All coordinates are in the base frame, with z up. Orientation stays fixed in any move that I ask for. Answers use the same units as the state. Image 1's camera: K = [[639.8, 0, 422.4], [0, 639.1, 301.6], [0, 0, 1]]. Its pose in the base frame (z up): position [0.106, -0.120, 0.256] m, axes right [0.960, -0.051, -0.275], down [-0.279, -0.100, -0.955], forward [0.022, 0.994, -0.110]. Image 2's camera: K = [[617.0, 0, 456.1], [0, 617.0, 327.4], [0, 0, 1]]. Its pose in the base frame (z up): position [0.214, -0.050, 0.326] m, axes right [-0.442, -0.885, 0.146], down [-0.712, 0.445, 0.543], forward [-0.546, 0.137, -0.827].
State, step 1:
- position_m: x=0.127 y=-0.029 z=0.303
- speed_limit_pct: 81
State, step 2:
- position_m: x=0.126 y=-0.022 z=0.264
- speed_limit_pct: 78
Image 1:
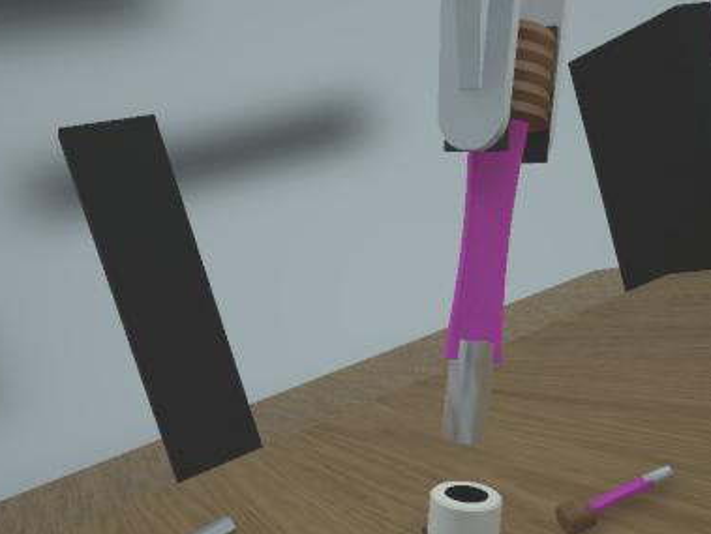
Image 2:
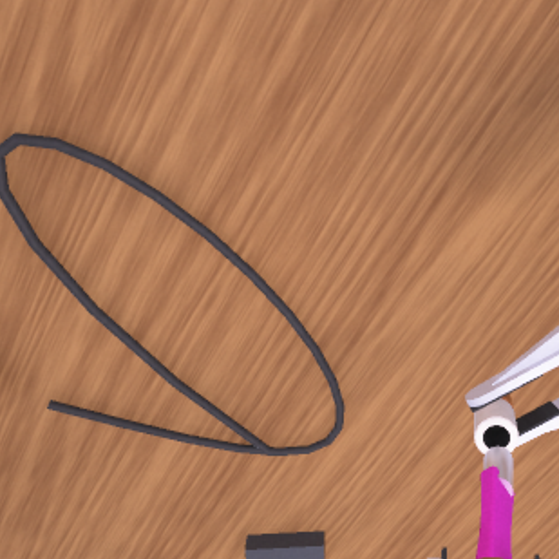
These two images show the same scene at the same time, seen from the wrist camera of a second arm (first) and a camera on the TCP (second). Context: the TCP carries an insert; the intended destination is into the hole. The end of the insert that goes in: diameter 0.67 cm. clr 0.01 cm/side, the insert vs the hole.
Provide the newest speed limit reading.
78%
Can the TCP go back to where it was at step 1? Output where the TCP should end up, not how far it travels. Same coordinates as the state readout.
x=0.127 y=-0.029 z=0.303
